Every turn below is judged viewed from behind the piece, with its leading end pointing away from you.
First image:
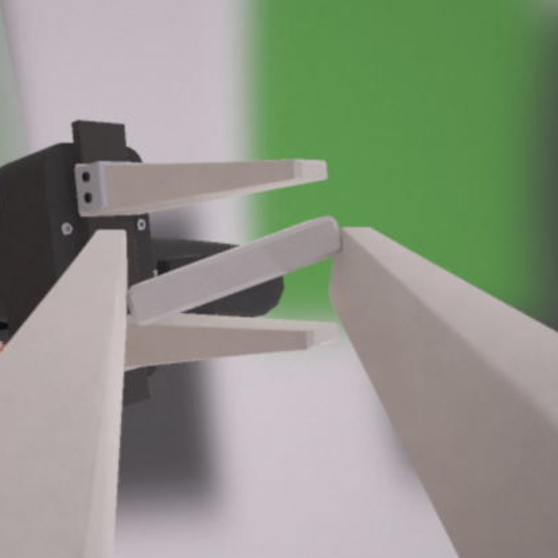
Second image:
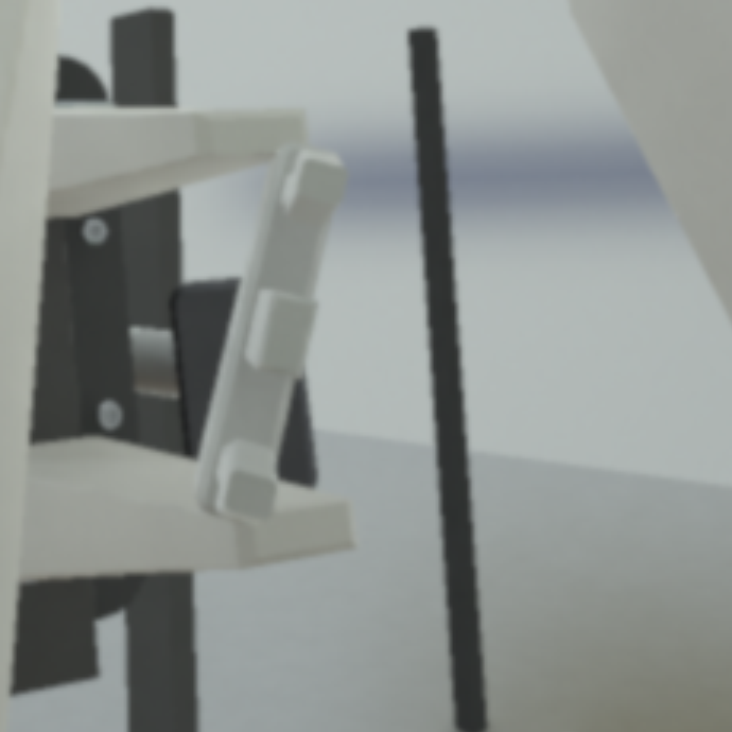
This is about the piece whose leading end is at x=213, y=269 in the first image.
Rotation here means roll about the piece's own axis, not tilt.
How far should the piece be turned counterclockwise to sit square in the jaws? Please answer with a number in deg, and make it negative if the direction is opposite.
-20

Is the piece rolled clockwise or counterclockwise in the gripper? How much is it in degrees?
counterclockwise, 20°
